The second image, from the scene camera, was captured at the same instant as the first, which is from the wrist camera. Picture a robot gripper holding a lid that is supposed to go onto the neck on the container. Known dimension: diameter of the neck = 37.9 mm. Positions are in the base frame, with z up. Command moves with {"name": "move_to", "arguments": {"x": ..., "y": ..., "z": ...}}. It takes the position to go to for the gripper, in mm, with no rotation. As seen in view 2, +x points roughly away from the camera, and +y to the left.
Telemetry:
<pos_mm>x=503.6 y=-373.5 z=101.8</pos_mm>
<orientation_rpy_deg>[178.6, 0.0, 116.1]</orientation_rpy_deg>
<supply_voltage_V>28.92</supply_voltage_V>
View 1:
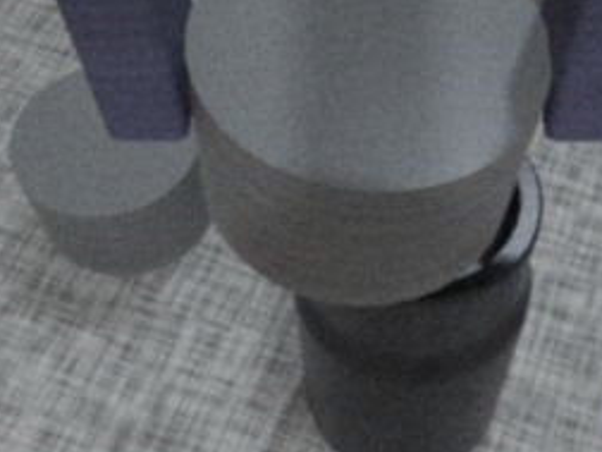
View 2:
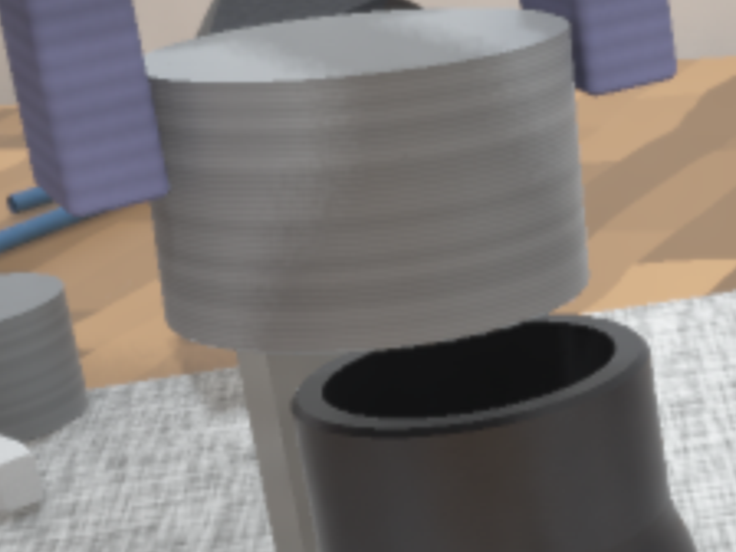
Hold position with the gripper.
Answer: {"name": "move_to", "arguments": {"x": 503.6, "y": -373.5, "z": 101.8}}
